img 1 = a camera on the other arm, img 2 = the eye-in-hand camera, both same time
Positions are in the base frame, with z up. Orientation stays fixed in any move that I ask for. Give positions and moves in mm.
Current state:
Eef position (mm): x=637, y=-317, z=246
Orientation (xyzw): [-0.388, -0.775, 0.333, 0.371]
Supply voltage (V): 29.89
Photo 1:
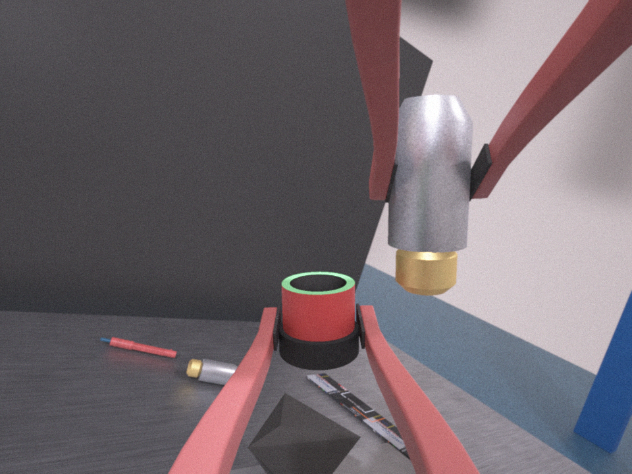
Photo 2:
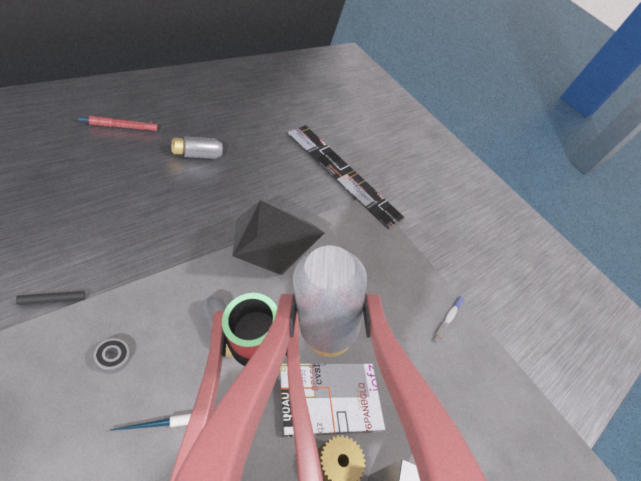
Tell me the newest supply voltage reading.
29.89 V
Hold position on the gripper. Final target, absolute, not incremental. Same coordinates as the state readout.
x=637, y=-317, z=246
